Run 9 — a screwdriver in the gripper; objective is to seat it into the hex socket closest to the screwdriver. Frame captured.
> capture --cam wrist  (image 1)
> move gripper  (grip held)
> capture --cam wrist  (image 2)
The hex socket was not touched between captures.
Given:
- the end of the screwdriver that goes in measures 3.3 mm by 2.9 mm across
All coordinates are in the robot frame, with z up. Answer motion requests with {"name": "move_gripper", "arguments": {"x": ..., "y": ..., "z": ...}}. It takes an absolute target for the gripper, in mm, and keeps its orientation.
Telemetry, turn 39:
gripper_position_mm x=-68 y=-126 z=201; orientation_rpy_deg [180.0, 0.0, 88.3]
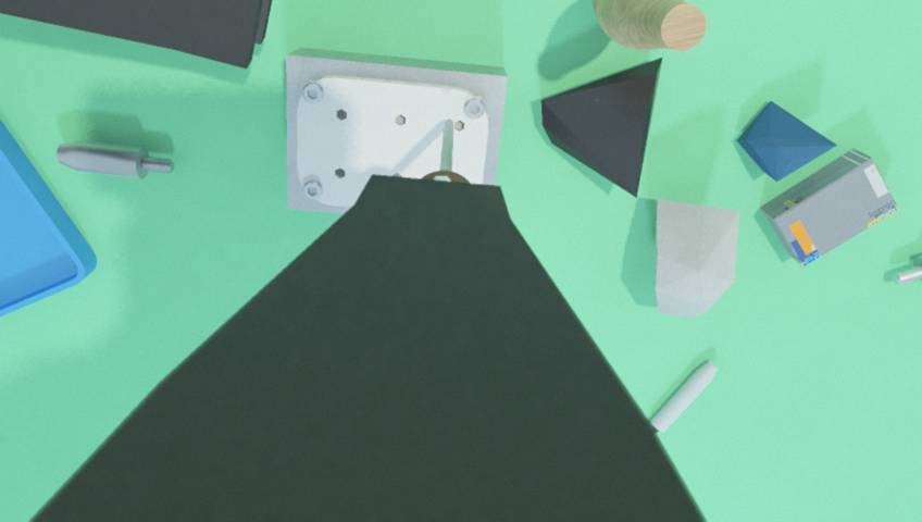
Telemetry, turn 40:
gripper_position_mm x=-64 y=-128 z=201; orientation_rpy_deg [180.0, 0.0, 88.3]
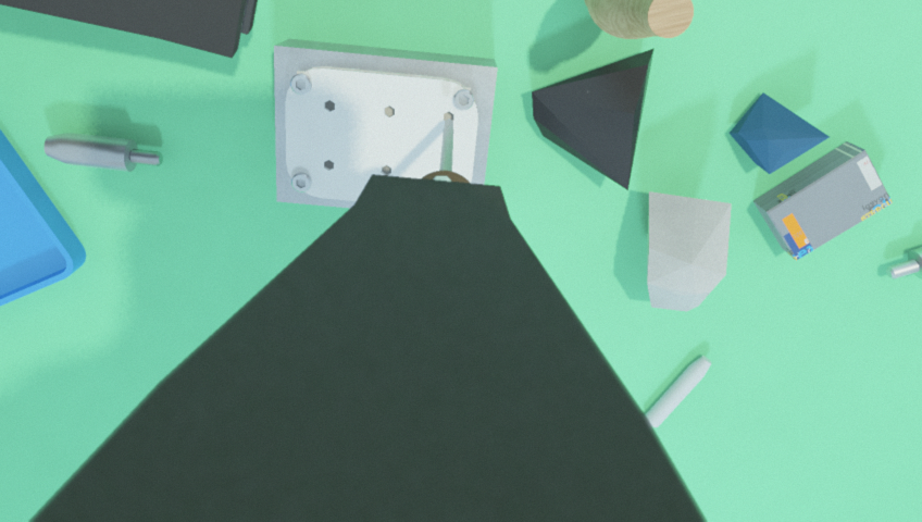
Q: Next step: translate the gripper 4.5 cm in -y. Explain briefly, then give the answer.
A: Now at x=-64 y=-128 z=201
Move by x=0 y=-45 z=0
x: -64 + 0 = -64
y: -128 - 45 = -173
z: 201 + 0 = 201
Answer: {"name": "move_gripper", "arguments": {"x": -64, "y": -173, "z": 201}}
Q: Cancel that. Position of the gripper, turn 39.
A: x=-68 y=-126 z=201
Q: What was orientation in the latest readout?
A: [180.0, 0.0, 88.3]
